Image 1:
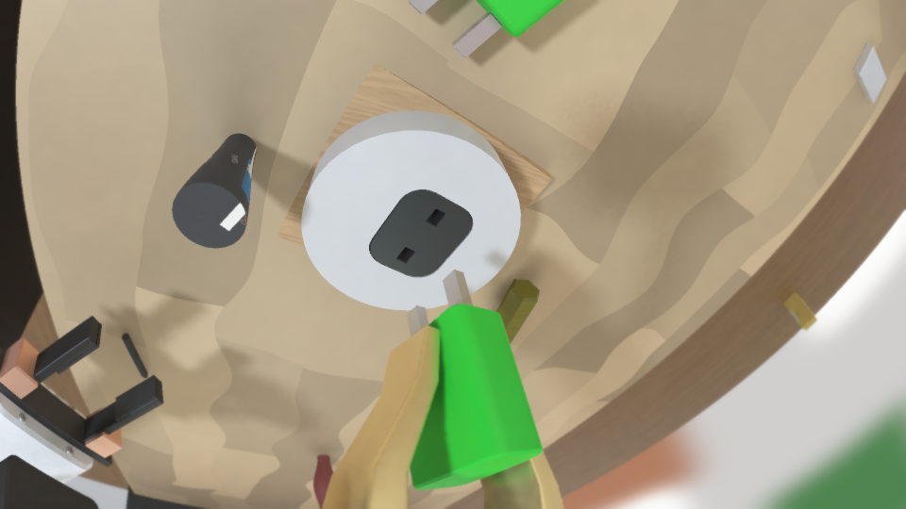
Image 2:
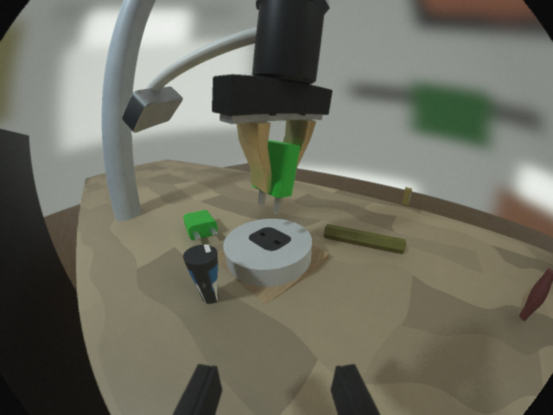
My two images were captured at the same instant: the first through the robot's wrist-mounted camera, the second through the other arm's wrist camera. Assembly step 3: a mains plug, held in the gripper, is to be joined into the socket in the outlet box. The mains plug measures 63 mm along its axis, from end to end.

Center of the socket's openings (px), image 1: (420, 237)
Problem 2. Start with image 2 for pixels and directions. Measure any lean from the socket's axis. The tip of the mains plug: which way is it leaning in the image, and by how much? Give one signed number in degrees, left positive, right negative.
11°
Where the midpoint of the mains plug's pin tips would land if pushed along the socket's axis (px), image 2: (270, 236)
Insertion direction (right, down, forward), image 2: [0.05, 0.91, 0.42]
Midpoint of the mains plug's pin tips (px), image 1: (433, 293)
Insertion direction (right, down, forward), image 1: [-0.12, -0.63, 0.76]
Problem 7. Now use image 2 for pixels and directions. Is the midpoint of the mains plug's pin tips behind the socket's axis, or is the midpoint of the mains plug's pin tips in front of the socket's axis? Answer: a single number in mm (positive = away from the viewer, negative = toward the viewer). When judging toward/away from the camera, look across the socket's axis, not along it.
2
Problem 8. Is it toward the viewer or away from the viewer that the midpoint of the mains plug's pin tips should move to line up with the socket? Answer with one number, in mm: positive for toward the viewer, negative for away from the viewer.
2
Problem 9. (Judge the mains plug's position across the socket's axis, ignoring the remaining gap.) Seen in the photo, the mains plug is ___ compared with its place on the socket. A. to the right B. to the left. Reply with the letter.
A
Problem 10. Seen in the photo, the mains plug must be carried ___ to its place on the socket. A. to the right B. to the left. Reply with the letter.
B
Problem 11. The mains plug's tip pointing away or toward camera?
toward
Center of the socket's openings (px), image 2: (269, 237)
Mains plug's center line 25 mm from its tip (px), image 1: (447, 357)
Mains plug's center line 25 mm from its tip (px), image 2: (272, 183)
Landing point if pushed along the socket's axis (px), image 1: (426, 237)
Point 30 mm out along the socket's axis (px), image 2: (267, 211)
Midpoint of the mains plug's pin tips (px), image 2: (268, 208)
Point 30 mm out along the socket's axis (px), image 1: (425, 289)
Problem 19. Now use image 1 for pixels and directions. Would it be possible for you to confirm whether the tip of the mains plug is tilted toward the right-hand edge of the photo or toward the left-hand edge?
It is tilted toward the left-hand edge.
